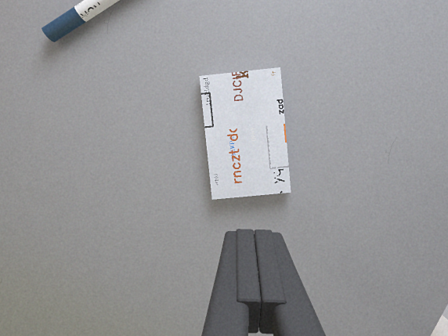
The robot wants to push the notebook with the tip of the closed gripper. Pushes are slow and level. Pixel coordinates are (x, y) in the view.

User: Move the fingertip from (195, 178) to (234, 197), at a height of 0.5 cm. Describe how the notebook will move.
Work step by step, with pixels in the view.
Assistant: In the view, it goes mostly right.
The center of mass is at (245, 134).
The push's line passes below the center of mass.
Pushing right, below the center of mass, turns it counterclockwise.
Answer: It slides, and turns counterclockwise by about 20° (seen from above).
